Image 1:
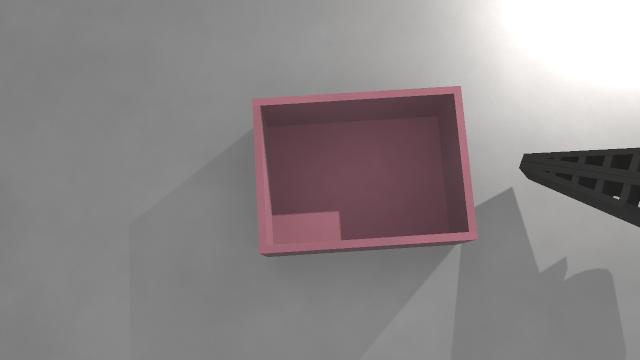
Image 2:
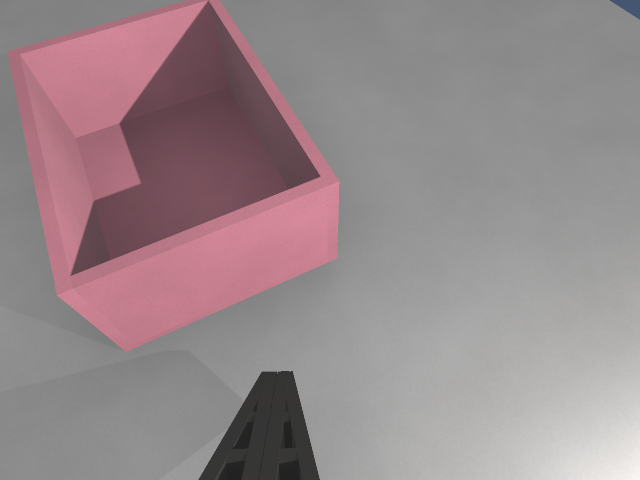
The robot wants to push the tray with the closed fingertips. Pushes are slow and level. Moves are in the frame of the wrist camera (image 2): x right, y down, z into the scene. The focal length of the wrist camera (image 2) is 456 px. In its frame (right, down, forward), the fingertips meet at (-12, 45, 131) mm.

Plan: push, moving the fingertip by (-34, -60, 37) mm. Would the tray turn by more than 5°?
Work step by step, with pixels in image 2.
The push goes from (278, 396) to (194, 199).
In image 2, it goes mostly up.
The center of mass is at (178, 165). Projected to the push's height, it's at (180, 169).
The push's line passes through the center of mass.
Pushing up, through the center of mass, slides it with almost no turn.
Answer: No

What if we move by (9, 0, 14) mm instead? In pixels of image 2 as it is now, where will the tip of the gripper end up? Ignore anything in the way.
(312, 381)

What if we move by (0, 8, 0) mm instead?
(278, 425)

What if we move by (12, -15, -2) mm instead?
(321, 344)

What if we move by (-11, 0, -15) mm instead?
(230, 416)
